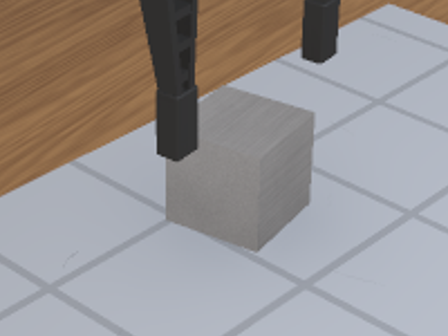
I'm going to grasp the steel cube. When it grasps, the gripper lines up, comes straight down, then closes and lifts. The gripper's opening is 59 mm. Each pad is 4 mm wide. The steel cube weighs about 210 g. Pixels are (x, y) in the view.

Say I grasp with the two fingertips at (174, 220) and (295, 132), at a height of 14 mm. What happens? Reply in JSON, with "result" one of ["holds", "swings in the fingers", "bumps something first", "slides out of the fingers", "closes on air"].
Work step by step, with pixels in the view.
Way in: clear.
The fingers overlap it by 16 mm from their tips.
Width at the pads: 29 mm
Once gripped, the pads press on it head-on.
Weight: about 210 g
Center of mass: (239, 166), 2 mm horizontally from the middle of where it's gripped
The pads can hold that.
Answer: {"result": "holds"}
